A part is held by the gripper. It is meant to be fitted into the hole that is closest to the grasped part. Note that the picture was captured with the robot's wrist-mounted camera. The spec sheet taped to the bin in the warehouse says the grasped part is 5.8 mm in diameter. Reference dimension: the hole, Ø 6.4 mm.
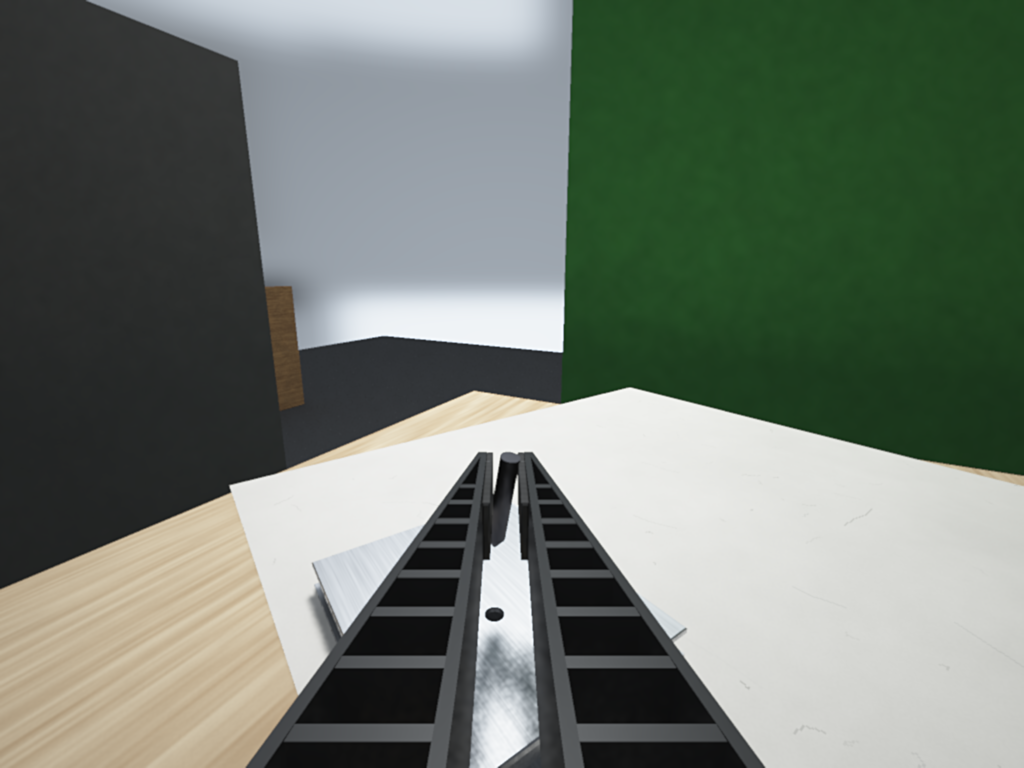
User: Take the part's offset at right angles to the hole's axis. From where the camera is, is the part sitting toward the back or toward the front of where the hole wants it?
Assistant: back
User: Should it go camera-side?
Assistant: Yes.
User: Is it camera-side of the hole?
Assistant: No.
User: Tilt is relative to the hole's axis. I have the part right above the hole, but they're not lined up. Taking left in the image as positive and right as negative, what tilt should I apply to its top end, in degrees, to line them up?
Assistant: 8.4°
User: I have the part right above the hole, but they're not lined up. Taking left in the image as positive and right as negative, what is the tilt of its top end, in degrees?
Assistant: -8.4°
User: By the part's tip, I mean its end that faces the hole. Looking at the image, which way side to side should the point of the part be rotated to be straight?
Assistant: Right
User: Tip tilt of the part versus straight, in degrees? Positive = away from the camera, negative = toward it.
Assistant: +8.1°
